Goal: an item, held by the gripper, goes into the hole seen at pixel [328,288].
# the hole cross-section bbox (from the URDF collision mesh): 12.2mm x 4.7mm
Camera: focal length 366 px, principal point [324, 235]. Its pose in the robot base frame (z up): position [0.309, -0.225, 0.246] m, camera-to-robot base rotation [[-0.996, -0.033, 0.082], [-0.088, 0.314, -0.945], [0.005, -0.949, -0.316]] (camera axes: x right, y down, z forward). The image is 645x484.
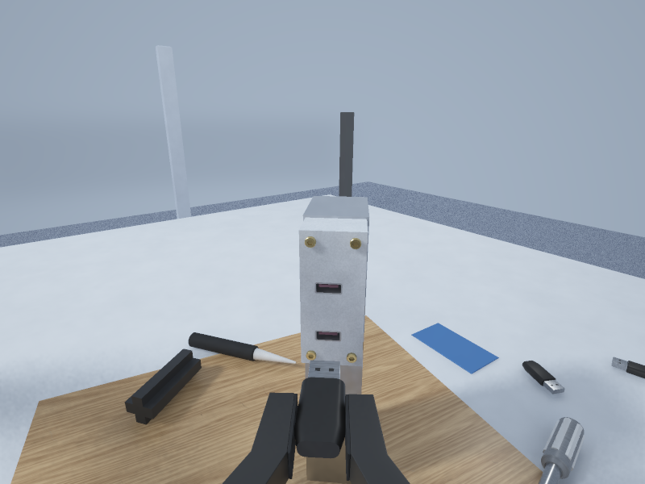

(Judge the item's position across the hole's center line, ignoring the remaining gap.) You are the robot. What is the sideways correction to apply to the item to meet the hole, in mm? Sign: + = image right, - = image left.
-3.7 mm
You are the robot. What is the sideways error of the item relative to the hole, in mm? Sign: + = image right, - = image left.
+3.7 mm
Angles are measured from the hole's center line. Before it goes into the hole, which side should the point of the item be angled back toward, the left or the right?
It should be angled back toward the right.
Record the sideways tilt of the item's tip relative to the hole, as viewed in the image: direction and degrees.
Left, 2°
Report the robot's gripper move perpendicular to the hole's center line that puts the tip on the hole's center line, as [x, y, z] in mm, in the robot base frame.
[2.0, 0.0, 13.8]
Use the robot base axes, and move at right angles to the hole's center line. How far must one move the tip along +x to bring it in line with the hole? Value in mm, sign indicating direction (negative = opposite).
2.0
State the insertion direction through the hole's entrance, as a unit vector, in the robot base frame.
[0.00, -1.00, 0.00]
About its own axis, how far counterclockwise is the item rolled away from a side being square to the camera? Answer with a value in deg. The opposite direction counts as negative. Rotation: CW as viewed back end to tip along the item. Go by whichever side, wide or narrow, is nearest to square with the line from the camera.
4
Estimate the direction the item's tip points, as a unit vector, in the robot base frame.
[0.03, -1.00, -0.02]
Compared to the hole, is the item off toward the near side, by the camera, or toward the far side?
Toward the far side, 13.5 mm.
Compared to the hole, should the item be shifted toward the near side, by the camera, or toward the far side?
Toward the near side, 13.5 mm.
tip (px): [325, 365]
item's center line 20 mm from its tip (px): [322, 401]
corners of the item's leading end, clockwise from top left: [310, 359], [340, 361], [340, 370], [310, 369]
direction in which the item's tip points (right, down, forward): [0.06, -0.30, 0.95]
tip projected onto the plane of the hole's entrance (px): [332, 313]
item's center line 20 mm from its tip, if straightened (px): [320, 402]
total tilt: 2°
